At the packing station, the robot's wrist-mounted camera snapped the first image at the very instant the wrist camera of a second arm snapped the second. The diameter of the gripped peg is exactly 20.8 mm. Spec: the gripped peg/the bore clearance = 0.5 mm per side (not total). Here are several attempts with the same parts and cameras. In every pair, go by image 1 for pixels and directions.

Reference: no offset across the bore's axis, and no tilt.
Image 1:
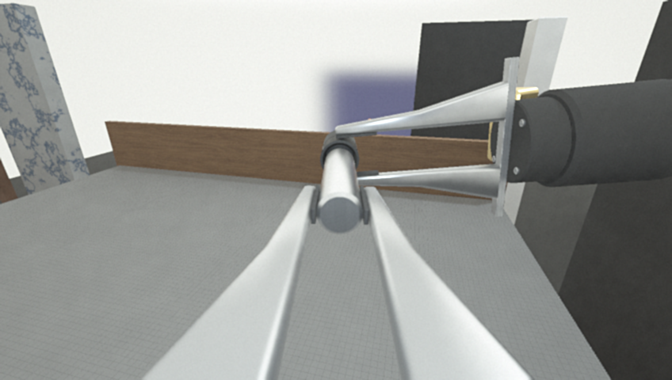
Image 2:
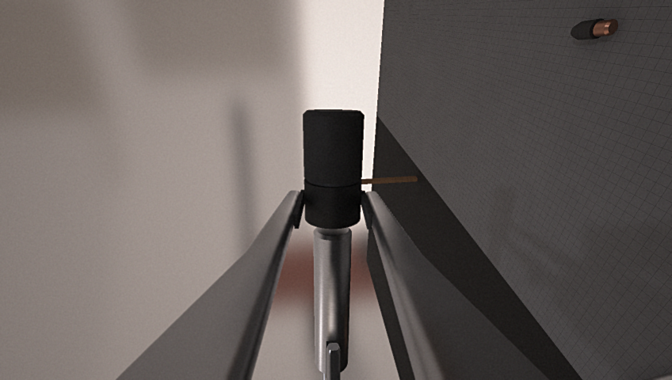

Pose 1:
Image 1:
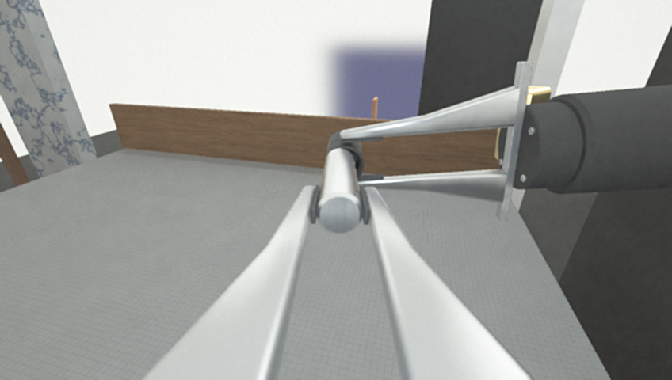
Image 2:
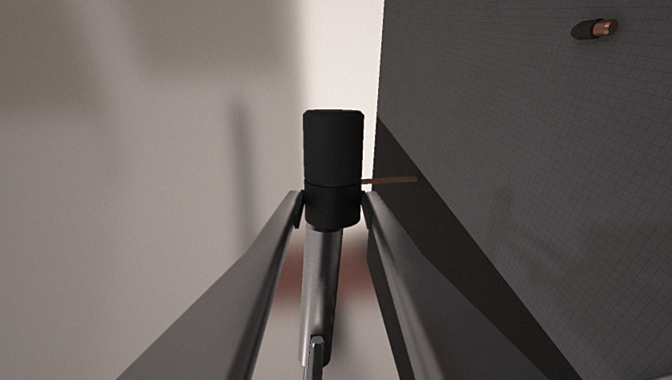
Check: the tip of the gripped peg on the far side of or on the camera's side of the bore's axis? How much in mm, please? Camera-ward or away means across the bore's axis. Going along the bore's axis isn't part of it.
Camera's side, 3.8 mm

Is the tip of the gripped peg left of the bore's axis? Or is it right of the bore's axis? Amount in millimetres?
Left, 3.6 mm

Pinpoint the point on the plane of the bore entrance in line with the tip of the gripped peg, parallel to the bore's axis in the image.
(339, 160)

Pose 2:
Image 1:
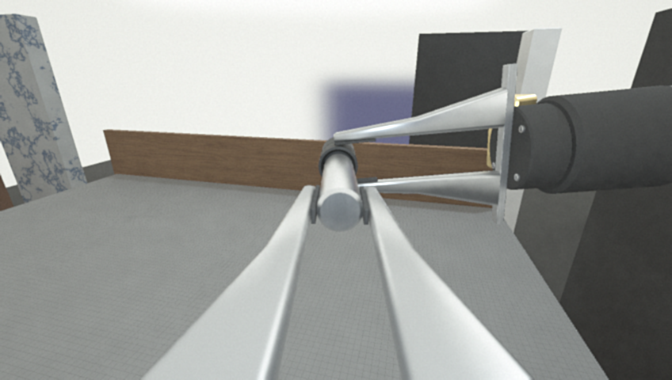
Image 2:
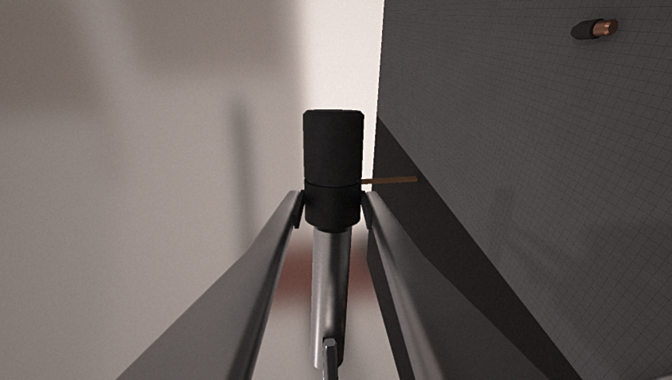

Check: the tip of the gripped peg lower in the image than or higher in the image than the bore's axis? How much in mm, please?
Lower, 0.1 mm

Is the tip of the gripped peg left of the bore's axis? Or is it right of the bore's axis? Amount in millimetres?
Right, 0.3 mm

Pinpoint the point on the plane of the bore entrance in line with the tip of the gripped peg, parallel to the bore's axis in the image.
(338, 166)

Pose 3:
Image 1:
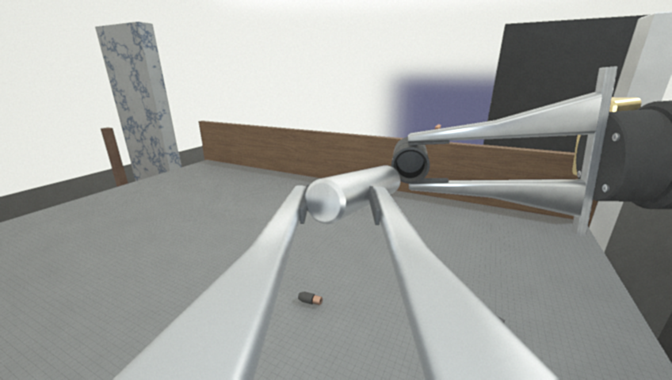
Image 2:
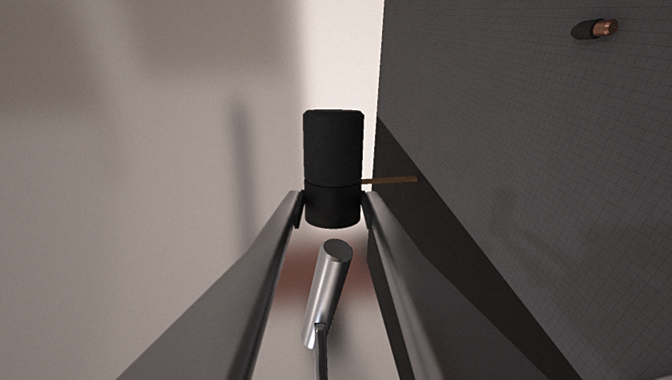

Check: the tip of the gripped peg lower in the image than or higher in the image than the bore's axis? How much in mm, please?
Lower, 4.6 mm

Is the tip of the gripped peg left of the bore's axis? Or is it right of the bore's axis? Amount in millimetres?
Left, 16.3 mm

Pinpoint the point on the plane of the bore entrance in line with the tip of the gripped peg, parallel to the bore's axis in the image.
(388, 170)
